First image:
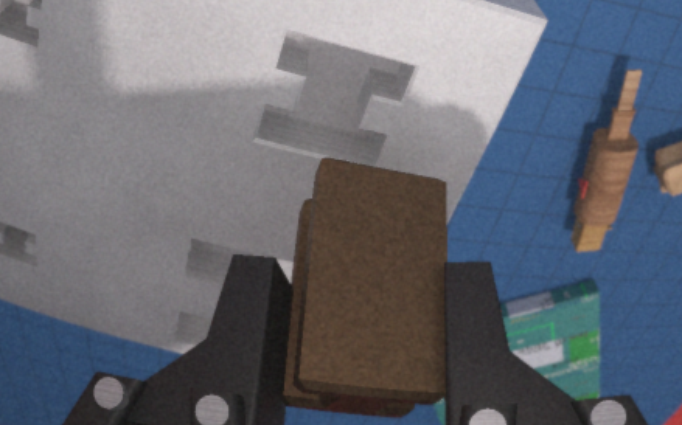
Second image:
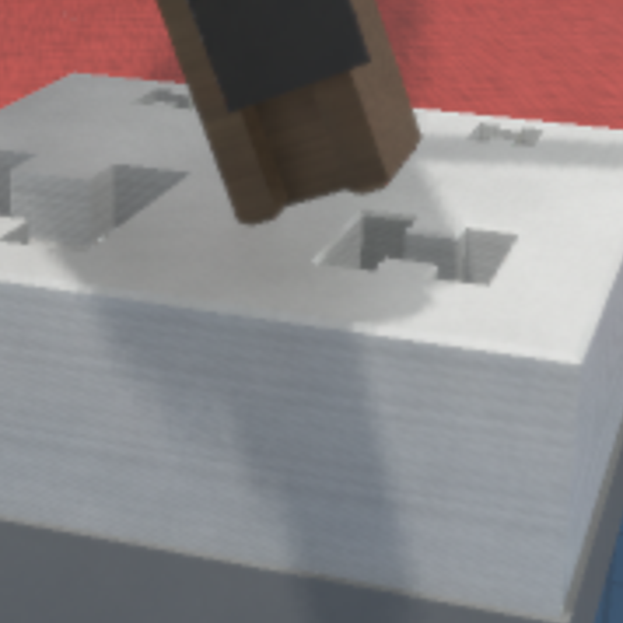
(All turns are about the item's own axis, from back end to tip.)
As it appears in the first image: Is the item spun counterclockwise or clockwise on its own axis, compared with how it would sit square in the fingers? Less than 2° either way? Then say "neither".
Clockwise

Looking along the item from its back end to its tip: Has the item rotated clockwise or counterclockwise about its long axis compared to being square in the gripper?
Clockwise
